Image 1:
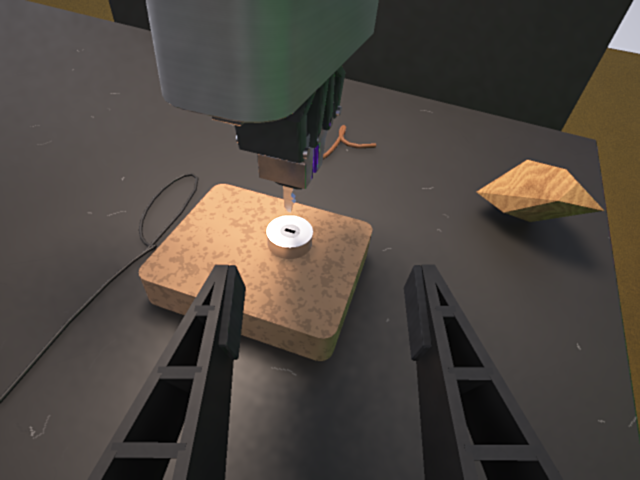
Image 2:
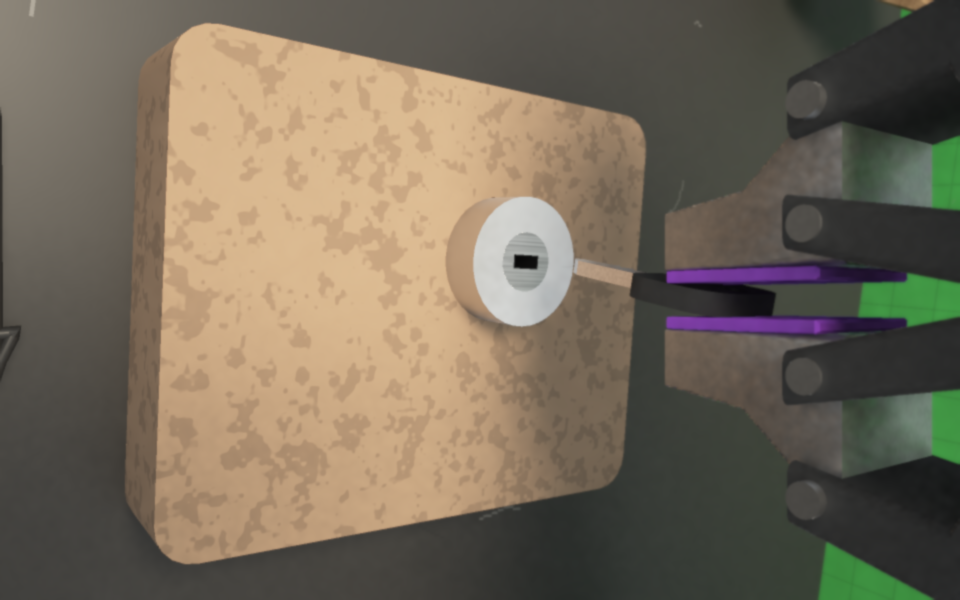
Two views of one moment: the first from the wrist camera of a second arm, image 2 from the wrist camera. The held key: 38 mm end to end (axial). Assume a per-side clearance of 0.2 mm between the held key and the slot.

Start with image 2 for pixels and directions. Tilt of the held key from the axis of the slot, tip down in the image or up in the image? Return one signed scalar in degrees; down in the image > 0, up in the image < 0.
-6
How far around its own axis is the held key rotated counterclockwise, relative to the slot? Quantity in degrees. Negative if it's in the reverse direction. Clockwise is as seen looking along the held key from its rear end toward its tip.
1
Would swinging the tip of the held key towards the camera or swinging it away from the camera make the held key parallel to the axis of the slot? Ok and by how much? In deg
away, 1°
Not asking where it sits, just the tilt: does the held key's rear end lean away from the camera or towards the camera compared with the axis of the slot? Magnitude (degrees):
away, 1°
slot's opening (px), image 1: (290, 230)
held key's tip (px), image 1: (290, 210)
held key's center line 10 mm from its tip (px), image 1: (289, 197)
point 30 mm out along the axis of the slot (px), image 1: (290, 189)
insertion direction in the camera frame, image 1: [-0.07, 0.71, 0.70]
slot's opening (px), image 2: (525, 261)
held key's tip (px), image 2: (578, 265)
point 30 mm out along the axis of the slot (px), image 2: (637, 270)
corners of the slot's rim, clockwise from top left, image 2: (514, 254), (538, 255), (537, 269), (513, 268)
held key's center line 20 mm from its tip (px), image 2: (660, 284)
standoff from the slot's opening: 15.3 mm
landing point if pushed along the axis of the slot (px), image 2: (525, 261)
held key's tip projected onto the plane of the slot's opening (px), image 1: (289, 230)
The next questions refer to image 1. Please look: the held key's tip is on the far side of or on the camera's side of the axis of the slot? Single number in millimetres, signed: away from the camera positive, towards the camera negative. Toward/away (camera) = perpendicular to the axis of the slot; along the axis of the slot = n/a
0.1
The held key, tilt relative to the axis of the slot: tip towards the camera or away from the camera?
away
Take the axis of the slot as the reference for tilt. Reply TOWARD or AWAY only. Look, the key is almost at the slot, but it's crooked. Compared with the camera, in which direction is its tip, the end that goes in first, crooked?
AWAY
